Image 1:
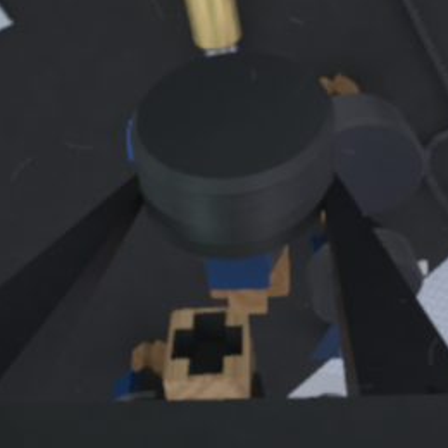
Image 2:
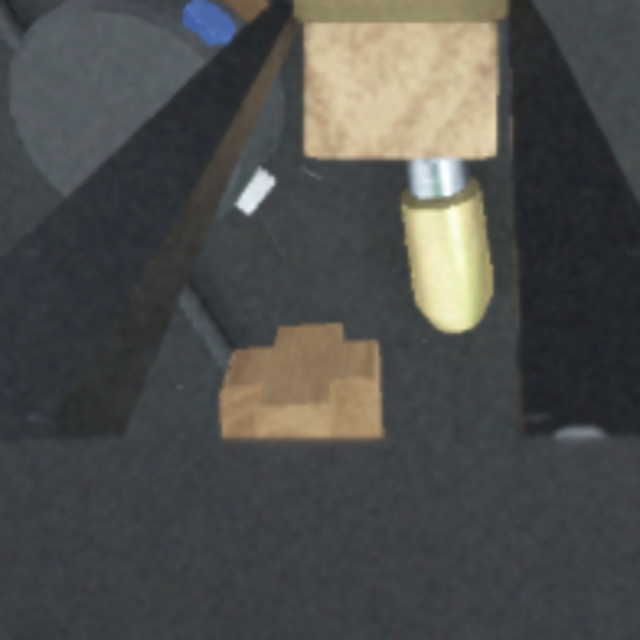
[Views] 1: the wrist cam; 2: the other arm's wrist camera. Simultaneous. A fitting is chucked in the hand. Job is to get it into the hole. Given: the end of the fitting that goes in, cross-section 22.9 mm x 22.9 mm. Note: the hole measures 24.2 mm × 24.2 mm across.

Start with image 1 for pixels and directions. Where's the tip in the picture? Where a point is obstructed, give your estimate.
(251, 283)
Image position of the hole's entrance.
(207, 341)
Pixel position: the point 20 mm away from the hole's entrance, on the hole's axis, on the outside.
(203, 306)
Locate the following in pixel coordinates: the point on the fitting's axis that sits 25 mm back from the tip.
(245, 226)
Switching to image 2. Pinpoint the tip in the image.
(301, 362)
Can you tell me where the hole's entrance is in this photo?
(407, 124)
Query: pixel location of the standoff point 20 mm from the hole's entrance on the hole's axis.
(408, 248)
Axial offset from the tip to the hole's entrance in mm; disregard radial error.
36.1 mm
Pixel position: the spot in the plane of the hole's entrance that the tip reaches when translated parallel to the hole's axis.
(299, 134)
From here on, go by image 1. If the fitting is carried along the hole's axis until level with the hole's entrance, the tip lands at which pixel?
(253, 350)
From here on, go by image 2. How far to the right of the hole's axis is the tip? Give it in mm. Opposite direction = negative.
-16.4
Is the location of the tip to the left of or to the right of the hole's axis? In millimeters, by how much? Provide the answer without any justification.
left, 16.4 mm
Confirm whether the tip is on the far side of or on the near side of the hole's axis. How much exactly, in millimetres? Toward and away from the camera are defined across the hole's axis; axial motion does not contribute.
near side, 2.3 mm
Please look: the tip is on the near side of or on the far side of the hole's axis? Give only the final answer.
near side
